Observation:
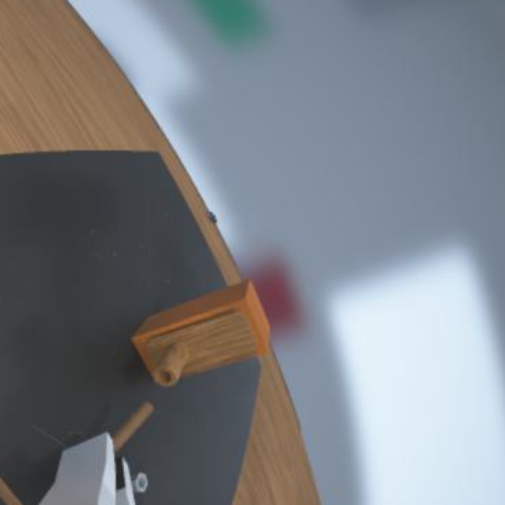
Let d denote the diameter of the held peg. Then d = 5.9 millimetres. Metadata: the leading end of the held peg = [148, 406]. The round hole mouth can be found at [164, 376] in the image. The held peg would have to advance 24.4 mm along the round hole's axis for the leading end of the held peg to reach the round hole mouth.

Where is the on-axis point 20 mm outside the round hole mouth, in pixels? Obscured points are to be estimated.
[150, 400]
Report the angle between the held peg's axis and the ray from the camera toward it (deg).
67 deg
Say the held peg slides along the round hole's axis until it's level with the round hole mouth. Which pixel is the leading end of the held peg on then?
[165, 376]
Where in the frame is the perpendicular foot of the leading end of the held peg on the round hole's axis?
[147, 406]
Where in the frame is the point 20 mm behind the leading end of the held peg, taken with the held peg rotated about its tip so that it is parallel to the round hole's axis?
[131, 435]
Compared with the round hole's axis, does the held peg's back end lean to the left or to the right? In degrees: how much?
Left, 11 deg
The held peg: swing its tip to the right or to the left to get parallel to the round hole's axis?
Left
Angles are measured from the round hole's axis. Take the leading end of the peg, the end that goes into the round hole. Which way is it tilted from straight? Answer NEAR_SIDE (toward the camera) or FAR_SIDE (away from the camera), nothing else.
NEAR_SIDE
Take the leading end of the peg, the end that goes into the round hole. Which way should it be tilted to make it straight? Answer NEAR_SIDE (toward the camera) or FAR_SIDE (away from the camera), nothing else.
FAR_SIDE
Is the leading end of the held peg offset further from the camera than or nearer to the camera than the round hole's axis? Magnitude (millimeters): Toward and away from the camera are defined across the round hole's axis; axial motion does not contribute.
Nearer, 0.4 mm
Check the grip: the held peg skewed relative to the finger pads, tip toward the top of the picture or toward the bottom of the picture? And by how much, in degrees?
Up, 6 deg
